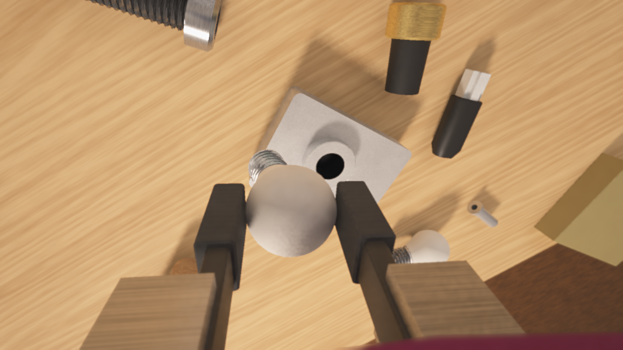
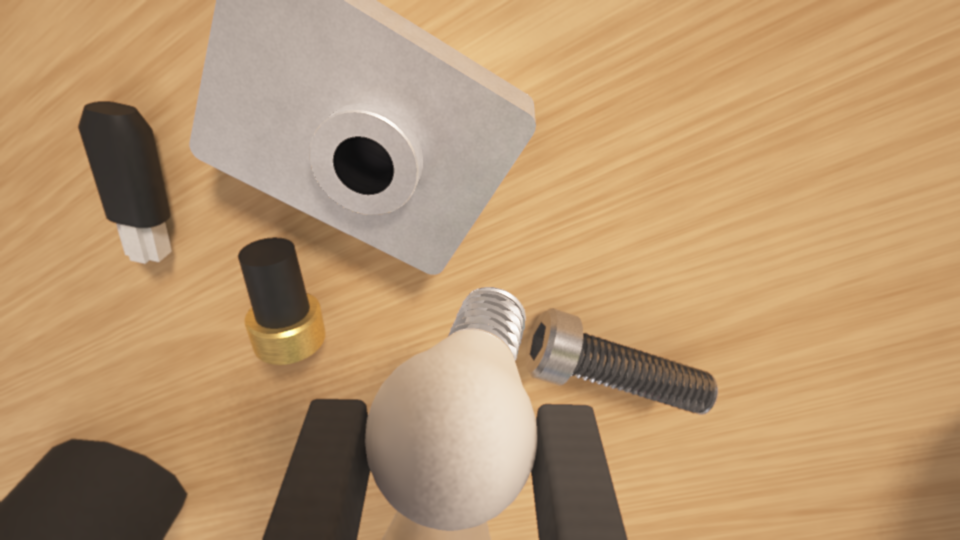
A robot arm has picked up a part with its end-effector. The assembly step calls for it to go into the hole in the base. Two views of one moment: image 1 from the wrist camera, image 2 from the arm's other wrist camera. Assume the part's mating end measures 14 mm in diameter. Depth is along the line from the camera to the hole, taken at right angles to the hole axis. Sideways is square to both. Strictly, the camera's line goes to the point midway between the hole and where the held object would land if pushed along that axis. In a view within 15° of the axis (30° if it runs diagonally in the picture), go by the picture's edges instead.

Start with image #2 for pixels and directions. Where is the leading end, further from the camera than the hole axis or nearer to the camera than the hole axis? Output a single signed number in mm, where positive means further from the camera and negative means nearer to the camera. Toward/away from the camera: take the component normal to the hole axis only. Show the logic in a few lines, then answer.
Image #2: leading end at x=494, y=311, hole at x=363, y=166
Image #1: leading end at x=265, y=165, hole at x=330, y=166
Let g be the gap along the axis, d the offset away from image #2's camera, and s the offset to the right in image #2
s ≈ 38.7 mm
In image #2 it looks 8.0 mm out along the axis: 0.48 g + 0.82 d - 0.3 s = 8.0
In image #1 it looks -12.9 mm out along the axis: 0.52 g - 0.56 d - 0.65 s = -12.9
Solving: g = 30.3 mm, d = 6.2 mm
=> +6.2

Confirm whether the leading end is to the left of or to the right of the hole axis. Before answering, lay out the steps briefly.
Leading end at x=494, y=311, hole at x=363, y=166
Gap along the axis ≈ 29.9 mm
Pushed straight in, it lands at x=499, y=238
Its miss has a component of 151.8 px to the right
Scale that way ≈ 3.92 px/mm
Offset = 151.8 / 3.92 = 38.7 mm
=> Right

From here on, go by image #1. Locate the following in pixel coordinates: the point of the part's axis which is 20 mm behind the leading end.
x=281, y=192

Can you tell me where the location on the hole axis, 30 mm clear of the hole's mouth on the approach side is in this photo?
x=349, y=198

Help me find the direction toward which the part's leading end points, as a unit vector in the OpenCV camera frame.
[-0.36, -0.44, 0.82]

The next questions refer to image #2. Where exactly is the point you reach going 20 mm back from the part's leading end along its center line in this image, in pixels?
x=469, y=383

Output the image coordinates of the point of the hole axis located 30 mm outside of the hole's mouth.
x=319, y=227

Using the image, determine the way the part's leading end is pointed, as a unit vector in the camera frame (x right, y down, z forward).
[0.27, -0.53, 0.80]

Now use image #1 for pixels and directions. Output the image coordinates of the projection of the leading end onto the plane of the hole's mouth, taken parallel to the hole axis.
x=260, y=136

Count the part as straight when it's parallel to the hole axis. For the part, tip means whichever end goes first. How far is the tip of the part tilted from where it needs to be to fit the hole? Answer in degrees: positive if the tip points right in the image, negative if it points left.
-9°

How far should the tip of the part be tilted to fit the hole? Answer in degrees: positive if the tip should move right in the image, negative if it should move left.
+9°

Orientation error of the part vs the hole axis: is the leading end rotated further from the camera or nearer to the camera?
Nearer

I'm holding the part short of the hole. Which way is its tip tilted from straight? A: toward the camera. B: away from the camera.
A
